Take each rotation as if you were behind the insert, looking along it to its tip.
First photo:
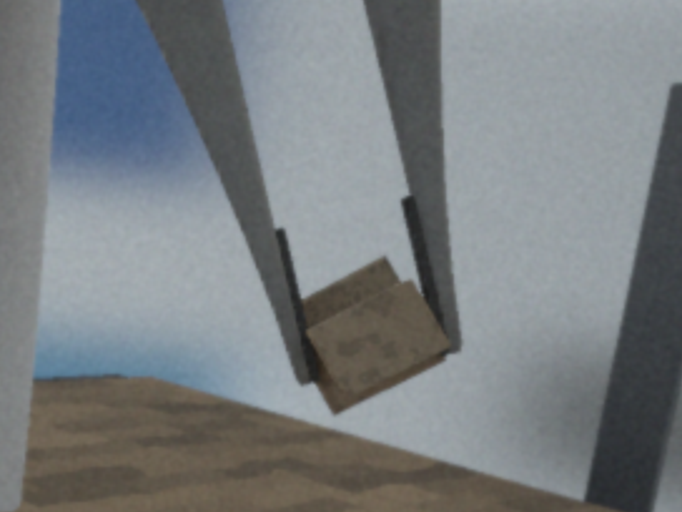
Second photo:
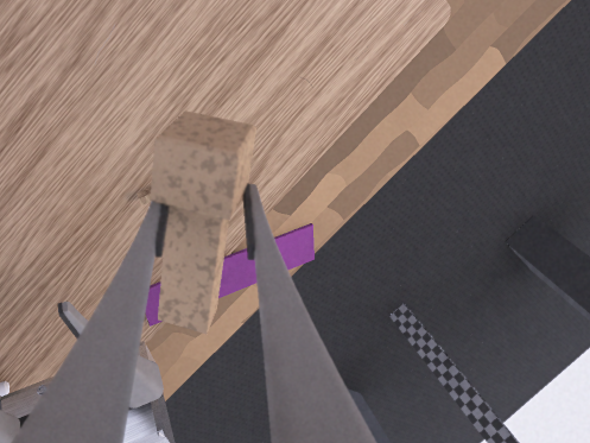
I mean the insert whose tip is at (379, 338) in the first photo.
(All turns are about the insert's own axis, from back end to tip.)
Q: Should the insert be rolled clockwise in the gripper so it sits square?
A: no
